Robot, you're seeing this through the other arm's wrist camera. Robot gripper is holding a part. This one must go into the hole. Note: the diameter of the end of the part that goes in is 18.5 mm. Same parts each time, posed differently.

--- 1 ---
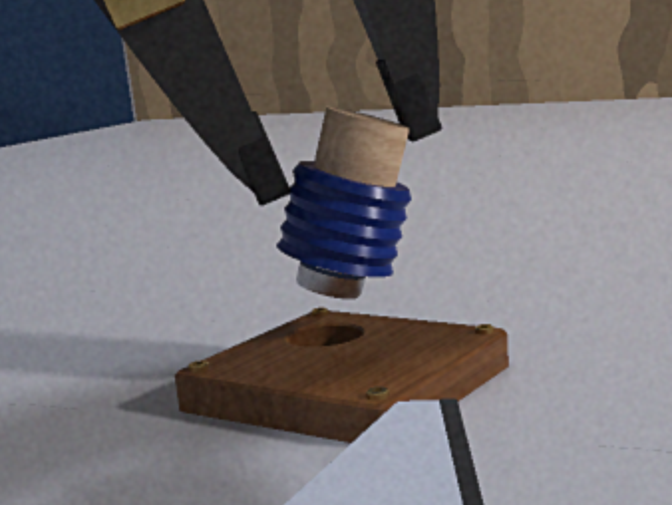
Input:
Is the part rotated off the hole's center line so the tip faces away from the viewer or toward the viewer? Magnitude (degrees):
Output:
0°
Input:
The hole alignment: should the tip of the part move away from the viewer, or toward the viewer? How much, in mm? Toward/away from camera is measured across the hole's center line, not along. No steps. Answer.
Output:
Away, 0.8 mm
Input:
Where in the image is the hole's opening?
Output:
(325, 334)

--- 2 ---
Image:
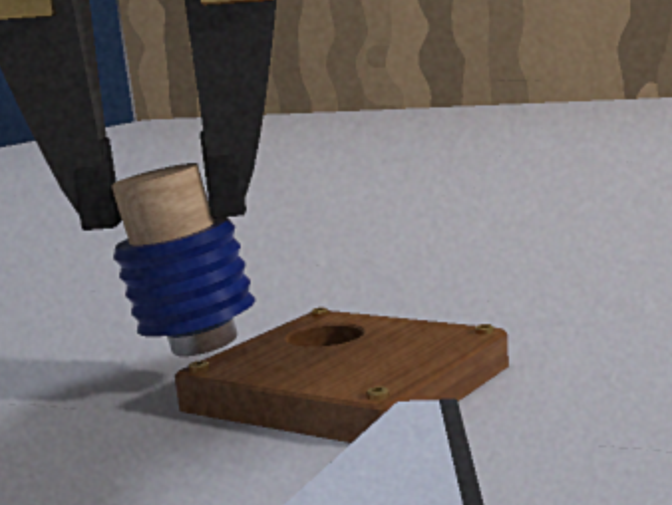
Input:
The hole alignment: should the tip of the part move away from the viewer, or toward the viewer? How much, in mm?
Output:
Away, 0.9 mm
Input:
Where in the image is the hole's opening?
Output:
(325, 334)
